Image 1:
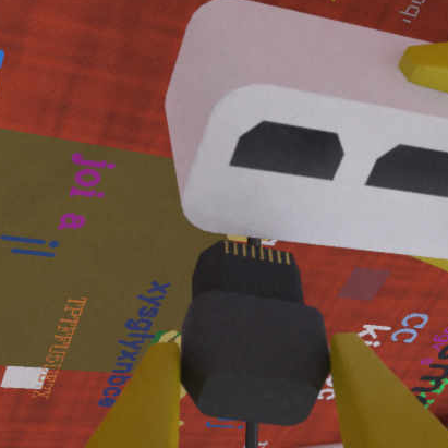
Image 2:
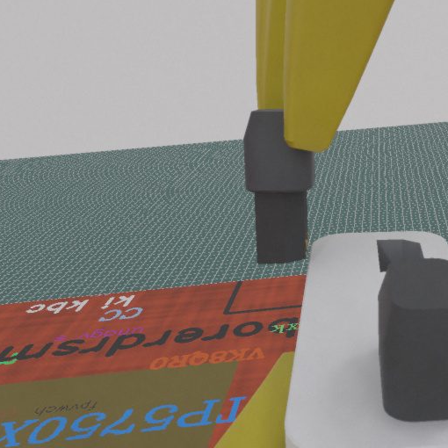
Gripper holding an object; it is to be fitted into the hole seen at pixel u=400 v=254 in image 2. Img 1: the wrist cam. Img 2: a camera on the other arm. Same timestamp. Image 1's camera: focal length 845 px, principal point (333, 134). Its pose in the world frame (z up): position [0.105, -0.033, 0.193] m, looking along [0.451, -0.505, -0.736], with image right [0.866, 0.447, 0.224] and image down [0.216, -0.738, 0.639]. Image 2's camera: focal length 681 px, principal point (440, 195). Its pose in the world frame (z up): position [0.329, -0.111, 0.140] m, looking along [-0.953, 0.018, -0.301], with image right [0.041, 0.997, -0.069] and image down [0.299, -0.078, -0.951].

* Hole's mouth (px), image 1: (291, 150)
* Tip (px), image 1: (249, 264)
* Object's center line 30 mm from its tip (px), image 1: (256, 379)
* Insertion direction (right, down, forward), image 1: [-0.25, -0.57, 0.78]
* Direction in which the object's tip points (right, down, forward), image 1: [-0.13, -0.54, 0.83]
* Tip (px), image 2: (284, 252)
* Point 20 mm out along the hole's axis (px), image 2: (400, 176)
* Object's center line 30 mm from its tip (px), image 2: (280, 129)
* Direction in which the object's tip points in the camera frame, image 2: [0.00, 0.99, 0.16]
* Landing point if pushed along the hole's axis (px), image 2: (285, 258)
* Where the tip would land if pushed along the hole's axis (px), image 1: (248, 259)

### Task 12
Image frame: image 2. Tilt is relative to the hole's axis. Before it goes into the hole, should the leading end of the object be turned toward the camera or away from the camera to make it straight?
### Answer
away

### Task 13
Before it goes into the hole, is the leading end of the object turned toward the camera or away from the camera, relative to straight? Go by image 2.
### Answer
toward

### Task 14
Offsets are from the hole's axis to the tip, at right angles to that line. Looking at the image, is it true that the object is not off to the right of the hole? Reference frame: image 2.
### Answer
Yes
